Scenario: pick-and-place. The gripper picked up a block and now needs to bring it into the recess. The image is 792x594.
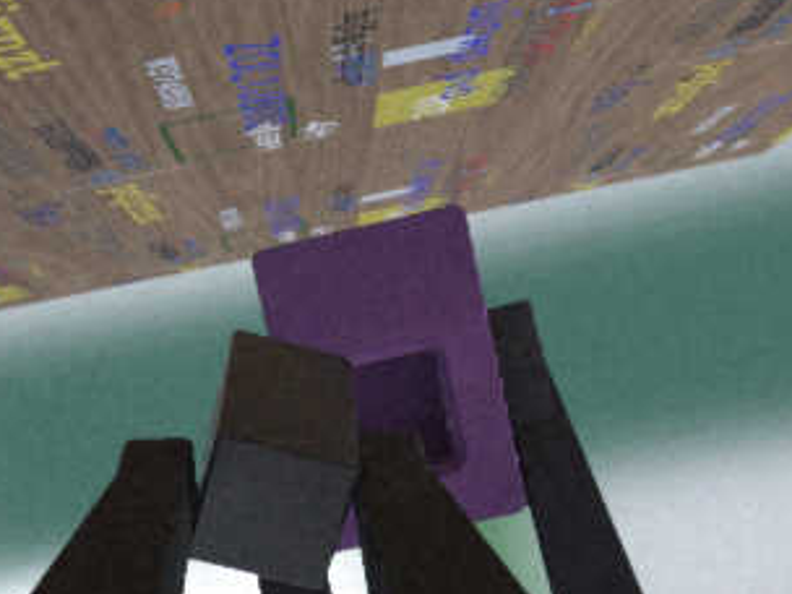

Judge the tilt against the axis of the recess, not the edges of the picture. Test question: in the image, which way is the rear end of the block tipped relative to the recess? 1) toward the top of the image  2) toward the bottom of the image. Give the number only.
2

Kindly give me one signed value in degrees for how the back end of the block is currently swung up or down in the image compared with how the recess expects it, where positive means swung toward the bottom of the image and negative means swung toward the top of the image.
+18.5°

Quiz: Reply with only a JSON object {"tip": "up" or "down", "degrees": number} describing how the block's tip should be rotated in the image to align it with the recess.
{"tip": "down", "degrees": 18.5}

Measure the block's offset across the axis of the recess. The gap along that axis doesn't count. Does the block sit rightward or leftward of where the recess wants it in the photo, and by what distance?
Leftward, 16 mm

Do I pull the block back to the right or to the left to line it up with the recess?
right

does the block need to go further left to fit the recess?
no

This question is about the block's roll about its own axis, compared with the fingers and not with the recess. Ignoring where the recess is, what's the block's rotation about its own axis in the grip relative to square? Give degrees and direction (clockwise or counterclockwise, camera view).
16.5° clockwise

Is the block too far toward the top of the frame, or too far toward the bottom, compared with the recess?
Too far toward the top

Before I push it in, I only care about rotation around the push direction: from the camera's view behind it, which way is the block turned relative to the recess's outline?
Clockwise

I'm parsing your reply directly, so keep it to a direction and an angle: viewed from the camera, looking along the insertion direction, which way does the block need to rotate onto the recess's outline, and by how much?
counterclockwise 28.8°

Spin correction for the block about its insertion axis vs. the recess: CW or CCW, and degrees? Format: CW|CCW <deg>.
CCW 28.8

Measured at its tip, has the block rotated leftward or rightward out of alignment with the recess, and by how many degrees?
Leftward, 2.3°
